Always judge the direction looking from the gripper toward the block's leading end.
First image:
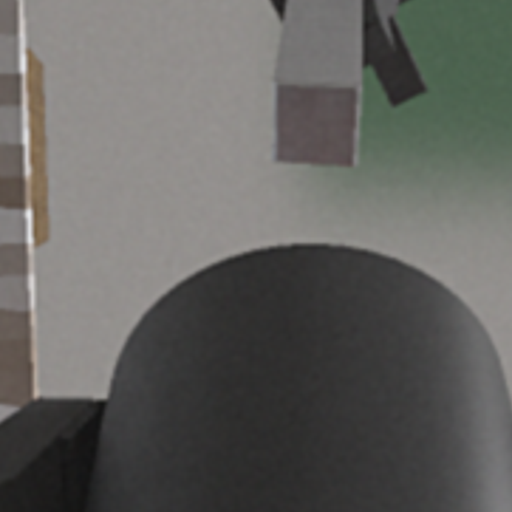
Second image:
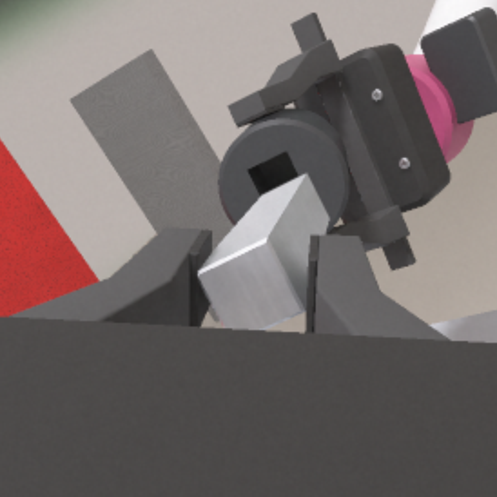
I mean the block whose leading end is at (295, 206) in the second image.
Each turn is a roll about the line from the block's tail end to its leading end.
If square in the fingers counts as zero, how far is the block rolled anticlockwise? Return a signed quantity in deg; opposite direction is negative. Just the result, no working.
29
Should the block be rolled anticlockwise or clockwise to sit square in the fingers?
clockwise
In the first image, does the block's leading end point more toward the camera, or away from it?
toward
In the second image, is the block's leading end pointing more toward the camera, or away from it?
away
